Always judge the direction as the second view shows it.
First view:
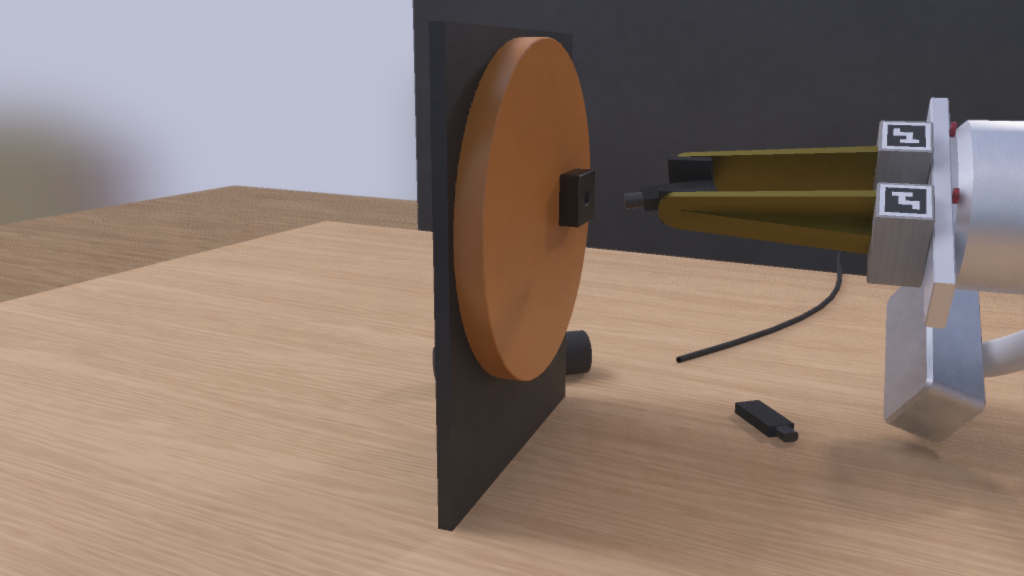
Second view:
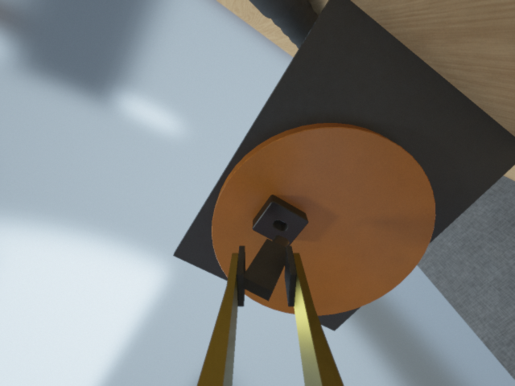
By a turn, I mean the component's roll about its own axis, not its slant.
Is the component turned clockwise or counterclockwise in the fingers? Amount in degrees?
16° clockwise

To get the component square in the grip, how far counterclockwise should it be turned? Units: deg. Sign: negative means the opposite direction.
16

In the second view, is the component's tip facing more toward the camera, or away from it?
away
